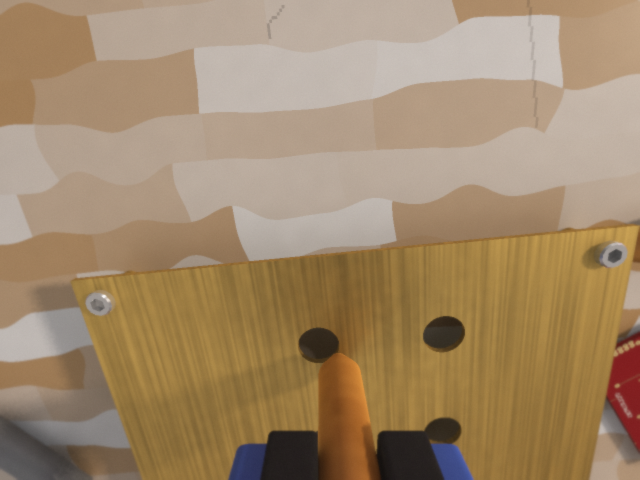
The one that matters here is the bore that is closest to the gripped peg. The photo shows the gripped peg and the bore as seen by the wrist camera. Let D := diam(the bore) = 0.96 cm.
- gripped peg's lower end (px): (338, 359)
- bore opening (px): (318, 345)
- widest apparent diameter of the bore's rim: 41 px
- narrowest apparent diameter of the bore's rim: 35 px
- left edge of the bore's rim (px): (297, 346)
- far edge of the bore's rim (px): (319, 363)
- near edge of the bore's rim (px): (317, 327)
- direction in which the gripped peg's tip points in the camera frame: [0.00, -0.25, 0.97]
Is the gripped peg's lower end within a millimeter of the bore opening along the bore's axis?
yes
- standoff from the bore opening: 0.2 mm
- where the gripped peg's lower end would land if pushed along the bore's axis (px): (338, 358)
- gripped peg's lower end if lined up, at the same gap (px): (318, 346)
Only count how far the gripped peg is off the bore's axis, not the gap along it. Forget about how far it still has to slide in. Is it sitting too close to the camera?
No
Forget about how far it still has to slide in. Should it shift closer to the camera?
Yes
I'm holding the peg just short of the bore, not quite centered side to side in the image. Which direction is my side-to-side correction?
Leftward.
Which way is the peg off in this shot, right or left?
It's off to the right.
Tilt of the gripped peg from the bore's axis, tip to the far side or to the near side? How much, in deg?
far side, 2.8°
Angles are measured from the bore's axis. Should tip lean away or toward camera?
toward
